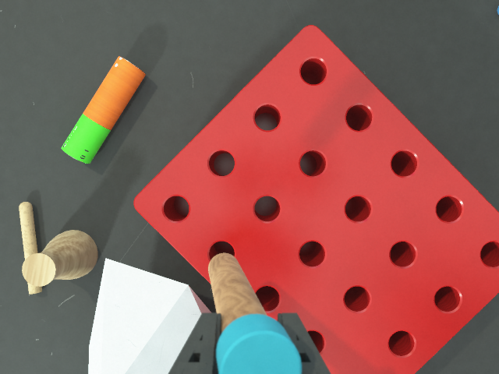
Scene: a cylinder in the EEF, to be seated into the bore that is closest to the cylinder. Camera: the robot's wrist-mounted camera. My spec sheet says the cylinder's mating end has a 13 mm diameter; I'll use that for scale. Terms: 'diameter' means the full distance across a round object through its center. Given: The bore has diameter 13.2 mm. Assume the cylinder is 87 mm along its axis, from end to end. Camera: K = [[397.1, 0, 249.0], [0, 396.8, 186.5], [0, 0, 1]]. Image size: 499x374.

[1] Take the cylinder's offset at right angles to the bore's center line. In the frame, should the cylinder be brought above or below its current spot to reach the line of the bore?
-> Below

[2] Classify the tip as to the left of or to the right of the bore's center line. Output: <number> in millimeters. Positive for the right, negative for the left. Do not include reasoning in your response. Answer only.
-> 3.5

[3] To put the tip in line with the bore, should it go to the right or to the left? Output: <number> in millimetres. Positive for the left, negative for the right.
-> 3.5

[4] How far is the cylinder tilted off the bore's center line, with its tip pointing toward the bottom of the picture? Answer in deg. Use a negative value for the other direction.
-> 0

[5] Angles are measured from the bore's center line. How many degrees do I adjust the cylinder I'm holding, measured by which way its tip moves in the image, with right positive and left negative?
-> 9°

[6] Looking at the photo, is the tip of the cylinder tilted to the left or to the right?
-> To the left.

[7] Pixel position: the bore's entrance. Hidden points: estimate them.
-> (221, 254)

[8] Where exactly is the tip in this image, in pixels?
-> (223, 268)

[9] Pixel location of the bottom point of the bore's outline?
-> (221, 266)

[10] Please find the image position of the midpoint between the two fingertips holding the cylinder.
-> (249, 317)

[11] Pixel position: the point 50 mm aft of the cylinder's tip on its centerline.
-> (238, 309)

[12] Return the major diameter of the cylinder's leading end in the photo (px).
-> 31 px

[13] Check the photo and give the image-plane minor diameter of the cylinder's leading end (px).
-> 30 px

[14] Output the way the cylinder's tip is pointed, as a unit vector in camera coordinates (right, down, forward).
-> [-0.15, -0.04, 0.99]

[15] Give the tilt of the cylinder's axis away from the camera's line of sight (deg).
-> 15°

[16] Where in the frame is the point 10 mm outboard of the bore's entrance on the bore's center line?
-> (220, 258)

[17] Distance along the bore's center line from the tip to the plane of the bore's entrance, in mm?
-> Hard to tell from nearly end-on: probably 25 to 47 mm. A look from the side would settle it.

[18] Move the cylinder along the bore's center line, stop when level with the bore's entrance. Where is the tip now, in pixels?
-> (228, 250)
